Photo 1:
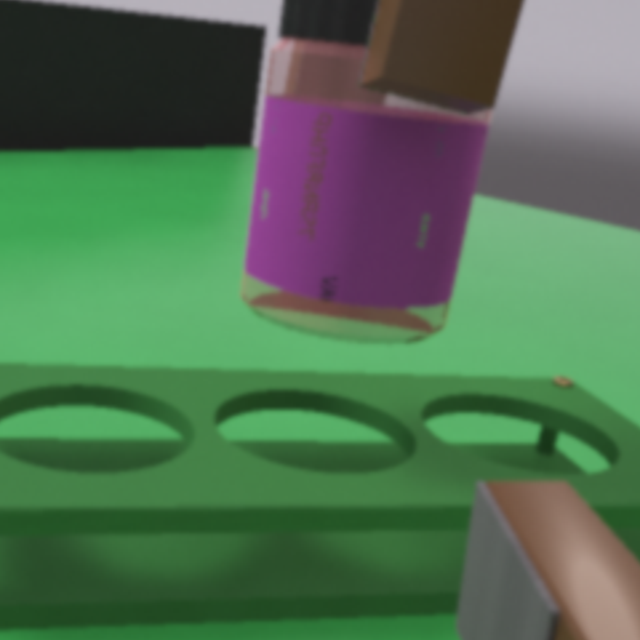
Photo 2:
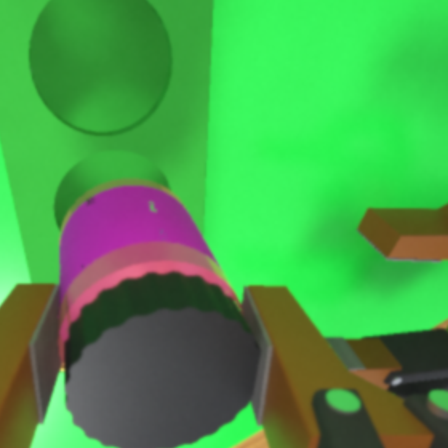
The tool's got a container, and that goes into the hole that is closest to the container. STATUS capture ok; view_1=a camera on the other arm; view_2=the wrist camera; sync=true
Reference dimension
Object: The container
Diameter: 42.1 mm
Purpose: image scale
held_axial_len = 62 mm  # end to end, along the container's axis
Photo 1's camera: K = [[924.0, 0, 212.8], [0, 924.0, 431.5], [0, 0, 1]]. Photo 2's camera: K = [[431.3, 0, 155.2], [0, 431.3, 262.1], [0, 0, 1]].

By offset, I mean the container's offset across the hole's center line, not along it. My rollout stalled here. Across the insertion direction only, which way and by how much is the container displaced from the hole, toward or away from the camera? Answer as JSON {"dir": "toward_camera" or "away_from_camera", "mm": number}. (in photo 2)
{"dir": "toward_camera", "mm": 1.2}
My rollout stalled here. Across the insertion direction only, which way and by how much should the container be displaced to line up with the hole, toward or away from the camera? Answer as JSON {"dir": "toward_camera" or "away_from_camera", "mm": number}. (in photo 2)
{"dir": "away_from_camera", "mm": 1.2}
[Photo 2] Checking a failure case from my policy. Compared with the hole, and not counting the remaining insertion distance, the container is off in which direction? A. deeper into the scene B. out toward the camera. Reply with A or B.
B
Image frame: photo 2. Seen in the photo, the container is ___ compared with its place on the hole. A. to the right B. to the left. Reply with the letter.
A
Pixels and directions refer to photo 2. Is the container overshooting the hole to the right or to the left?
right
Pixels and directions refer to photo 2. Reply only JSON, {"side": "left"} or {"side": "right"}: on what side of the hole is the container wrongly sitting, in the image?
{"side": "right"}
